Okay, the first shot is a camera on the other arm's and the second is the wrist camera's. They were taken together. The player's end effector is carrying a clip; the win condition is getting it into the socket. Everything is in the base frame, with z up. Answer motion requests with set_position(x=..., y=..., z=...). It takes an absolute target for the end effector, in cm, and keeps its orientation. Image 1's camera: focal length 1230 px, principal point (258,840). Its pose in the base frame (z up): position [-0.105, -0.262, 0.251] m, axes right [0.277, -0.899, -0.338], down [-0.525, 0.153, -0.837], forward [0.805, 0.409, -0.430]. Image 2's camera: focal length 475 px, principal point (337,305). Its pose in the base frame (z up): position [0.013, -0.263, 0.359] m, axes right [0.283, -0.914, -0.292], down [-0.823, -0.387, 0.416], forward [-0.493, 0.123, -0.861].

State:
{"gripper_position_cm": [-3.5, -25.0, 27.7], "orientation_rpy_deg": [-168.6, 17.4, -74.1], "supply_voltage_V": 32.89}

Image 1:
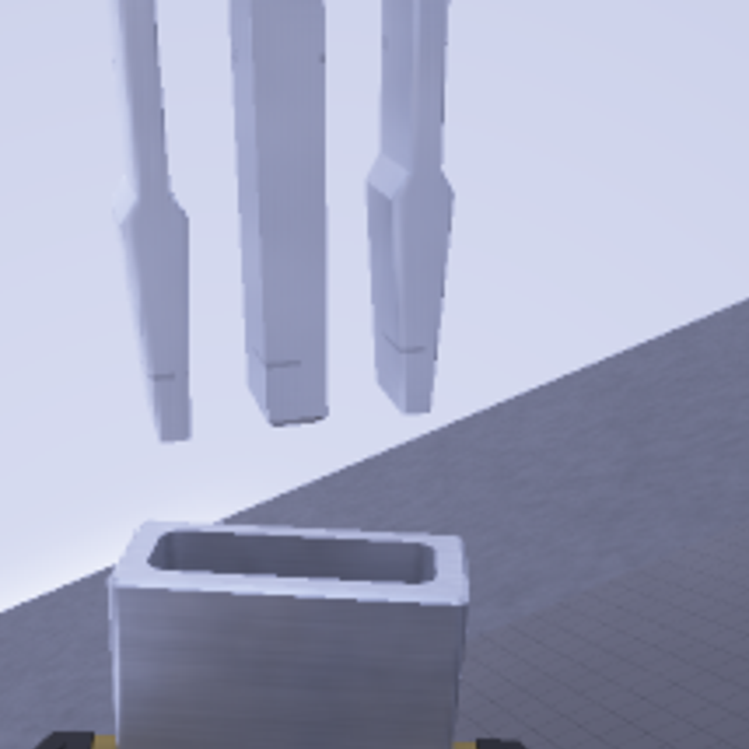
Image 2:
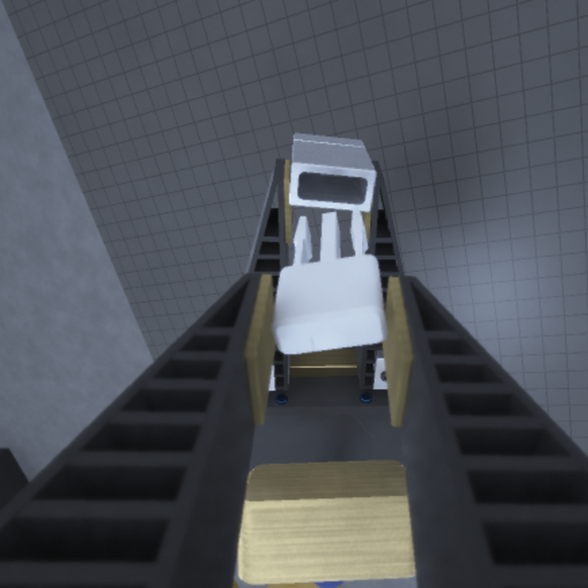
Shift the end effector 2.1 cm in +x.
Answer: set_position(x=-1.4, y=-25.0, z=27.7)
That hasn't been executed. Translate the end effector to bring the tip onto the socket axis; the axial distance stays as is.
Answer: set_position(x=-2.9, y=-24.9, z=27.7)
